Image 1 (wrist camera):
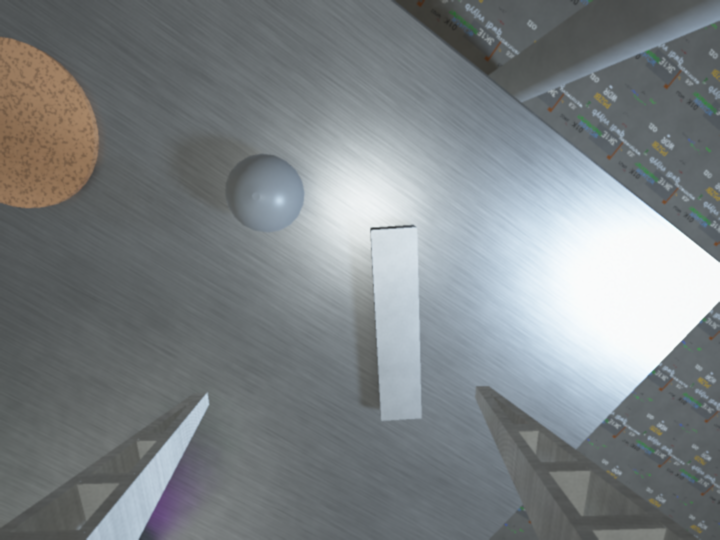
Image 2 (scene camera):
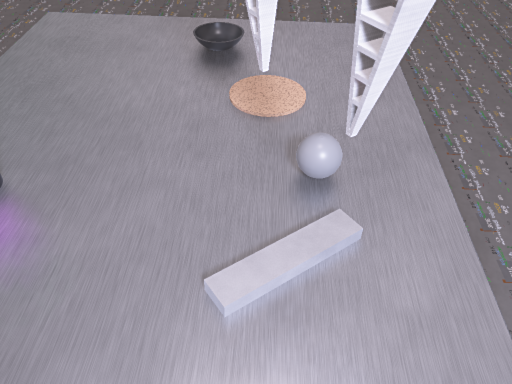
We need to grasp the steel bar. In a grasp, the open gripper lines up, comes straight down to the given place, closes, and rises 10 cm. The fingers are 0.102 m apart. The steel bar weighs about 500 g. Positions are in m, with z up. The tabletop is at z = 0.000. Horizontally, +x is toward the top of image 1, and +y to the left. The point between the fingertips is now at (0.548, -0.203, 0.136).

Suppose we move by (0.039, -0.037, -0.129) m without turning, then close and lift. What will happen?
It swings in the fingers, since they grip too far from its center of mass.

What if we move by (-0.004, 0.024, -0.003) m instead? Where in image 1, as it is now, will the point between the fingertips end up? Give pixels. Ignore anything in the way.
(281, 400)

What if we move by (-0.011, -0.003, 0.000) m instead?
(349, 421)

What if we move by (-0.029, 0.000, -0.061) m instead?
(346, 377)

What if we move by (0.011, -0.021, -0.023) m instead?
(391, 341)

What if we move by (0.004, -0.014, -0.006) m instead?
(377, 376)

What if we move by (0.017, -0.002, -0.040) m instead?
(349, 314)

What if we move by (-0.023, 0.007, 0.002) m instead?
(325, 449)

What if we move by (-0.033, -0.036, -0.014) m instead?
(424, 441)
